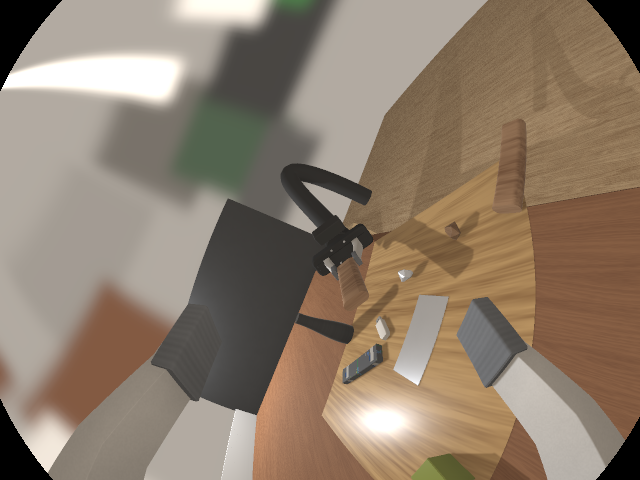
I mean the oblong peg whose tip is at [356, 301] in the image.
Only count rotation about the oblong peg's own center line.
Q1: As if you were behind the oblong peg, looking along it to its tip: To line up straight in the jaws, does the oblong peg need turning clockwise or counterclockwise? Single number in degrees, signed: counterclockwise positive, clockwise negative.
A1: 4.5
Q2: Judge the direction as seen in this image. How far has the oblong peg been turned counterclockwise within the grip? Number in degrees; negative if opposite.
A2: 4.5
